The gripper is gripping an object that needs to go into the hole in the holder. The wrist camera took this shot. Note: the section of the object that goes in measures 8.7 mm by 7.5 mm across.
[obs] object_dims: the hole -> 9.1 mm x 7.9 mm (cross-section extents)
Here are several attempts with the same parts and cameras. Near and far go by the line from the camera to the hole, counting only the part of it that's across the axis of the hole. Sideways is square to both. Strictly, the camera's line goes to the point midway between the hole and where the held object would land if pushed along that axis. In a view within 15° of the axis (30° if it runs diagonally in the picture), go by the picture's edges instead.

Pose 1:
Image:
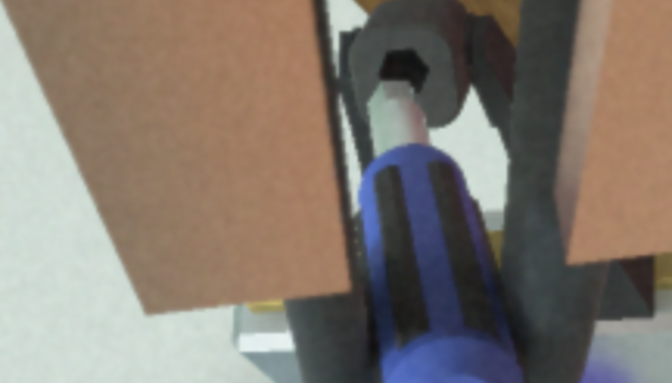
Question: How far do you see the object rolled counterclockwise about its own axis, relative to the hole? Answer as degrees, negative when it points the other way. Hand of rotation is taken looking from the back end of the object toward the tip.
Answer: -12
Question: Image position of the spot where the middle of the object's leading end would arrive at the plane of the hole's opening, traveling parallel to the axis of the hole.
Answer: (405, 79)
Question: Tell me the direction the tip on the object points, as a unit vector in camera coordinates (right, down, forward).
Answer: [-0.02, -0.52, 0.85]

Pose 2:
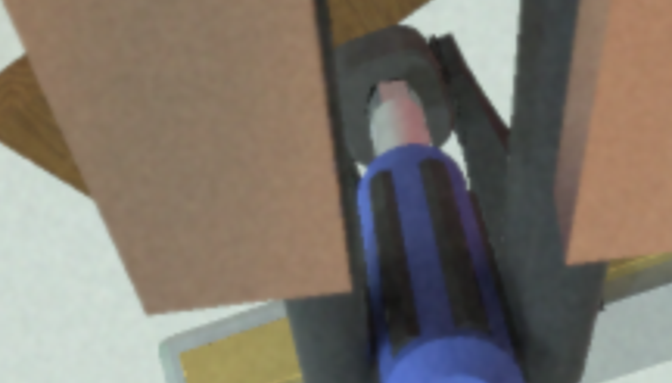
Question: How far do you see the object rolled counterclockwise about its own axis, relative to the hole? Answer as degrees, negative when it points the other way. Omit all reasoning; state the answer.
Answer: -12
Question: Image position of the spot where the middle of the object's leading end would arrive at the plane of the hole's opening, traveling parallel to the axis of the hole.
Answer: (390, 93)
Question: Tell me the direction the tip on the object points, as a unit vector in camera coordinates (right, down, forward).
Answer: [-0.02, -0.52, 0.85]

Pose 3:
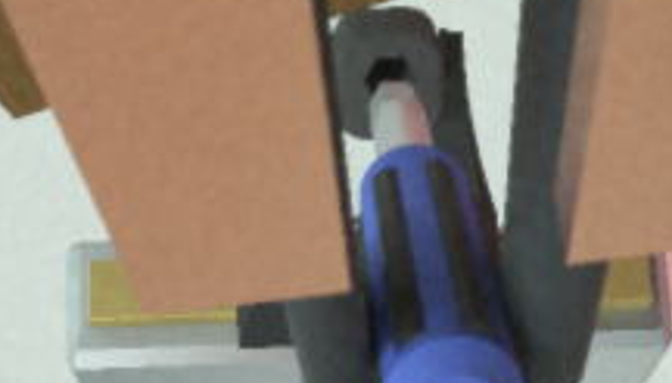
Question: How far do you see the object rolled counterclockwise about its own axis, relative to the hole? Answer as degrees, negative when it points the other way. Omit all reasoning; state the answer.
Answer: 0
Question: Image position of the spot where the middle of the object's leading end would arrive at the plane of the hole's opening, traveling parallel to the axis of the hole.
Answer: (390, 80)
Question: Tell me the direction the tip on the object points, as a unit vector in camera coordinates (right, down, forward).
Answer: [-0.02, -0.52, 0.85]

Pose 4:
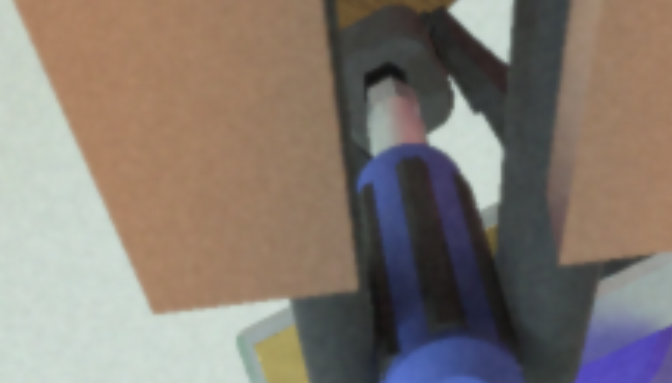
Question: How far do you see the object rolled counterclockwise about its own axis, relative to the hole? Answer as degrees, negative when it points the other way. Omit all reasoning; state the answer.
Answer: 0
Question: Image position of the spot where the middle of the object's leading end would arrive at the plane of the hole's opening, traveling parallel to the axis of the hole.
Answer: (387, 87)
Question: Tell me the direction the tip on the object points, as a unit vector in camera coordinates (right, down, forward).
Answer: [-0.03, -0.52, 0.85]

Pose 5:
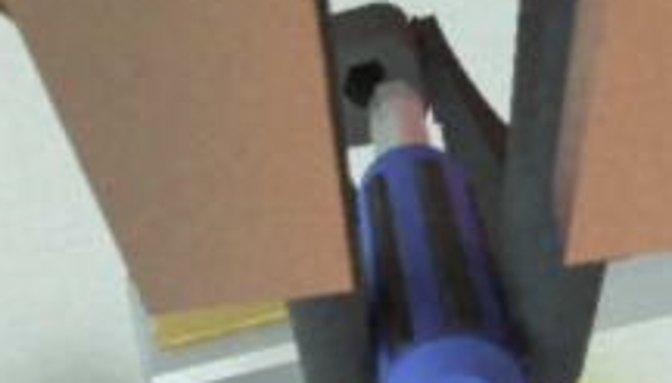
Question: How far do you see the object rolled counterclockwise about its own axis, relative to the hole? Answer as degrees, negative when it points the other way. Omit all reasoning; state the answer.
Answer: -1
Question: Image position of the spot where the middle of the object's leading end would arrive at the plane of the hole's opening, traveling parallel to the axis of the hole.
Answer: (389, 84)
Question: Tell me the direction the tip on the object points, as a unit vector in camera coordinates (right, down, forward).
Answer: [-0.02, -0.52, 0.85]
